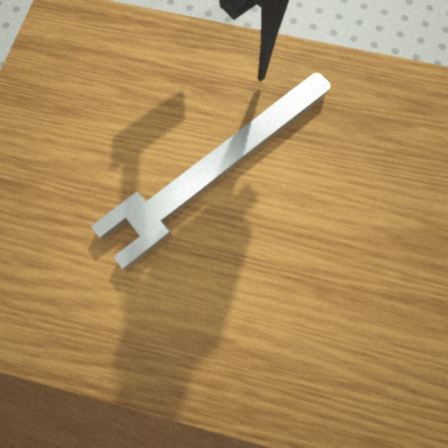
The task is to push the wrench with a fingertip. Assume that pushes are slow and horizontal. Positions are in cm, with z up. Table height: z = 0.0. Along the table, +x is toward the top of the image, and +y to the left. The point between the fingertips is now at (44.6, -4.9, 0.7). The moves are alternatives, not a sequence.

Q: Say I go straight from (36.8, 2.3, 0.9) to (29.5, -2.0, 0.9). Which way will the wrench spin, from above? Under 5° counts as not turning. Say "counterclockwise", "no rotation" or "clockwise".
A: counterclockwise

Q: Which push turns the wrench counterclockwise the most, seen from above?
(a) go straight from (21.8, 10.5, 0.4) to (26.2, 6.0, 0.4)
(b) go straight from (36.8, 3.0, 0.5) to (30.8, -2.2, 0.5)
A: (b)

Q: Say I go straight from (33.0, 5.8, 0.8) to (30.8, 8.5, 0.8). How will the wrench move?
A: It slides along with almost no turn.

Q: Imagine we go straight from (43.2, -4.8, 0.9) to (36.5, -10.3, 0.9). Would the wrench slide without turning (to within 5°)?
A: No

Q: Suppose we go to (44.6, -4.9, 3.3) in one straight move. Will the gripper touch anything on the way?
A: No

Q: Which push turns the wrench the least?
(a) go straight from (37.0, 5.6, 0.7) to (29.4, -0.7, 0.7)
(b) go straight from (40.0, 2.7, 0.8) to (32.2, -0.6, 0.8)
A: (b)

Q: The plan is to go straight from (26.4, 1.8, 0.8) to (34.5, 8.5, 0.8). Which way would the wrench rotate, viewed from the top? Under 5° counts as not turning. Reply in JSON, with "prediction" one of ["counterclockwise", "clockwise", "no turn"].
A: {"prediction": "clockwise"}

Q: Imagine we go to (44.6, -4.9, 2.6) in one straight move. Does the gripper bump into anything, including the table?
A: No

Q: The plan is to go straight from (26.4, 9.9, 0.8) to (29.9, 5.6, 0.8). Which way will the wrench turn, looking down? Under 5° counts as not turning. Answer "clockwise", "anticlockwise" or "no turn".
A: no turn

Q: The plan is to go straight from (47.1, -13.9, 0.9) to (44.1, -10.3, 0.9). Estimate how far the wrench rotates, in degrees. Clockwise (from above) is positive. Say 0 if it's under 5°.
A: 0
